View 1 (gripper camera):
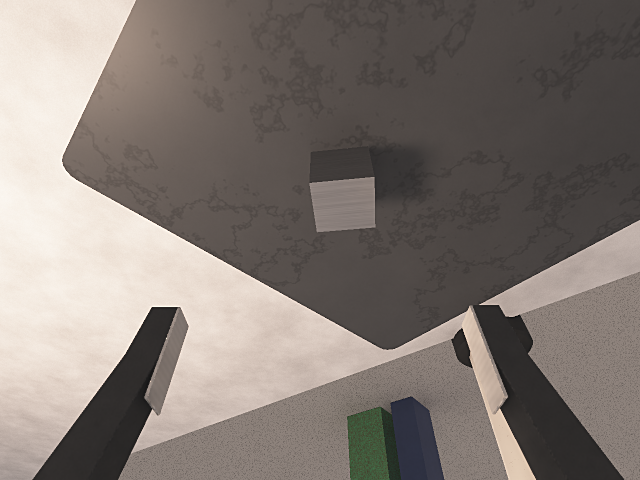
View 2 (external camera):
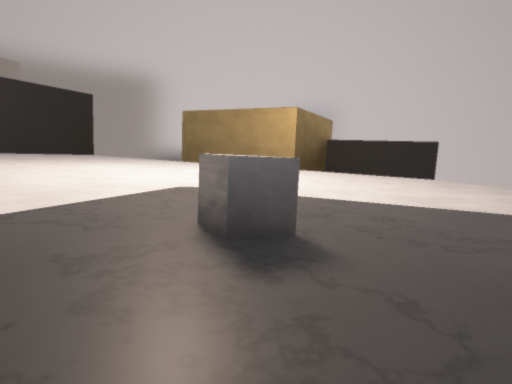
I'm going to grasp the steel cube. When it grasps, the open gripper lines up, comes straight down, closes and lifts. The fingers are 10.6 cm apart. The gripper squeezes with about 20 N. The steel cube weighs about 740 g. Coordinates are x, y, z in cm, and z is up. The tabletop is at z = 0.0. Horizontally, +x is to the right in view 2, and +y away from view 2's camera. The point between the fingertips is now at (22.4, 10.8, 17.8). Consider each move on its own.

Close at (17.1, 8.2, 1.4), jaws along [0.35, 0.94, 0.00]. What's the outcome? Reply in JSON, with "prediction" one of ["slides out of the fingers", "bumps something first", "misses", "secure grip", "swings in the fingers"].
{"prediction": "slides out of the fingers"}

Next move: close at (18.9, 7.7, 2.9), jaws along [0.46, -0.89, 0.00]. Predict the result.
It's held firmly, and lifts cleanly.

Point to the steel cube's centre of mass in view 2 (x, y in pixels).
(245, 192)

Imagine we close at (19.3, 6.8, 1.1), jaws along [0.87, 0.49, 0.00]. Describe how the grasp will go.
It's held firmly, and lifts cleanly.

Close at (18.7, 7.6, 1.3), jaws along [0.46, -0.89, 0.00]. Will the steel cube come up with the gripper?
Yes

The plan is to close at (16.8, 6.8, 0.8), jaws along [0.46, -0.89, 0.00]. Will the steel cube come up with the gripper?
Yes
